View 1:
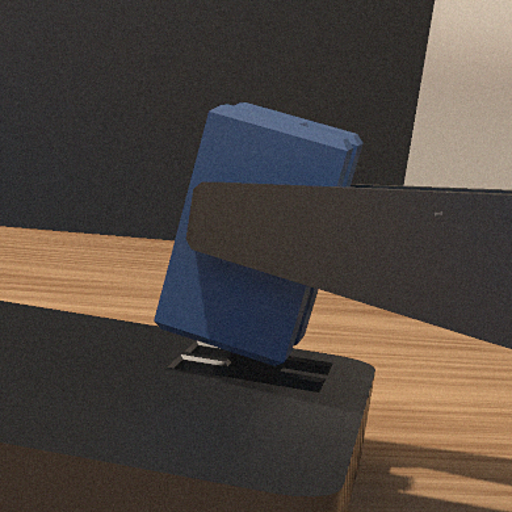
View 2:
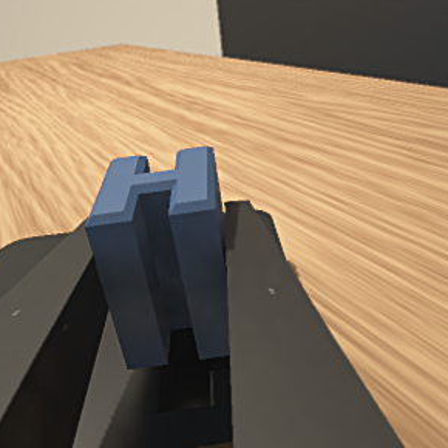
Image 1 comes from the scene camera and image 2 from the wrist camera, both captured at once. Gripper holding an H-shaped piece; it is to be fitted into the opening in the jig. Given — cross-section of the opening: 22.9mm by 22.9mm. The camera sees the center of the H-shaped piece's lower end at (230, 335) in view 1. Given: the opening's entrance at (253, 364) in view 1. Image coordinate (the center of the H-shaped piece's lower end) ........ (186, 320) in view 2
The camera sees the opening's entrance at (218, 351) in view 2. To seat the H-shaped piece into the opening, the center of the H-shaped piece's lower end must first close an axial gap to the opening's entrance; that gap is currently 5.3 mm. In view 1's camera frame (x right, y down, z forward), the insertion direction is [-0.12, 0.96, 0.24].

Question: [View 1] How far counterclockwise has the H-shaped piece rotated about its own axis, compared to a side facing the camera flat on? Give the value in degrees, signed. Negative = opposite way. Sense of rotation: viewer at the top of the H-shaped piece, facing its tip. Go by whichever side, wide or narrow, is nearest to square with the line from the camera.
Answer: -8.4

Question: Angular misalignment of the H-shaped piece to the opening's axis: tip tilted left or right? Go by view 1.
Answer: left

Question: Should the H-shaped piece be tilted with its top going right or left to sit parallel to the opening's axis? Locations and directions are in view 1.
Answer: left

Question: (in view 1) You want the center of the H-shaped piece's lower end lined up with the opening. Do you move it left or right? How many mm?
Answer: 4.4 mm right

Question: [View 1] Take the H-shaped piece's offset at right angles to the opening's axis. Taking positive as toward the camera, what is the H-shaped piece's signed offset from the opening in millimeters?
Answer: +5.3 mm

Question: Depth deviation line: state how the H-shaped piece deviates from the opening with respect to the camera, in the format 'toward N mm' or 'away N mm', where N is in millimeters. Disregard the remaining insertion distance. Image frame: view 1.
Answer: toward 5.3 mm

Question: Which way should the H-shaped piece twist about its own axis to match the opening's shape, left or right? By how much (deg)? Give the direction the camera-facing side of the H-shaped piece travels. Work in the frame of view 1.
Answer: 2.1 degrees right

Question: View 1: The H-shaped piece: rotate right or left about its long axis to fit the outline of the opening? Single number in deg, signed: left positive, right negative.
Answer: -2.1

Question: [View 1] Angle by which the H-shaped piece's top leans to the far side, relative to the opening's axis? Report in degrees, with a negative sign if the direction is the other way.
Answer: -3.4

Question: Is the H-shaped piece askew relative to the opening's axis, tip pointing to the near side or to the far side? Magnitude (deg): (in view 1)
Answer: 3.4 degrees to the far side
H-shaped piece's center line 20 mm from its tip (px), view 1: (264, 214)
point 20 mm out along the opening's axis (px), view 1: (271, 243)
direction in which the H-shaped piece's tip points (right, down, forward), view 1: [-0.24, 0.92, 0.31]
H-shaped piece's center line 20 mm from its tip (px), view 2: (169, 242)
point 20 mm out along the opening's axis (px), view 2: (207, 264)
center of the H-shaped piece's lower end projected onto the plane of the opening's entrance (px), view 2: (189, 342)
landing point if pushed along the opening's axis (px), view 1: (225, 368)
